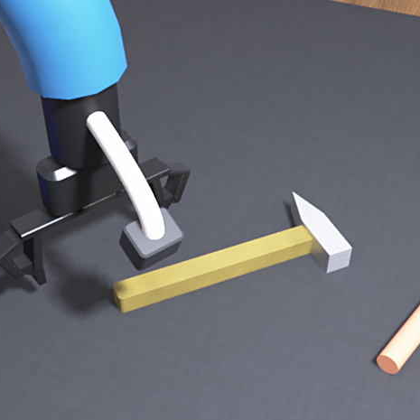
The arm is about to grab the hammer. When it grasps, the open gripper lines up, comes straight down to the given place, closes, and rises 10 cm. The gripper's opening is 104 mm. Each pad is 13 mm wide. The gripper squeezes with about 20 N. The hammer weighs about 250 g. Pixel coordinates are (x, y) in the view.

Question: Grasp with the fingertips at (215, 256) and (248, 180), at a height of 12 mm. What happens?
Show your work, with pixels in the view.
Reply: Way in: a finger hits the hammer at (205, 257).
Answer: A finger hits the hammer on the way in.
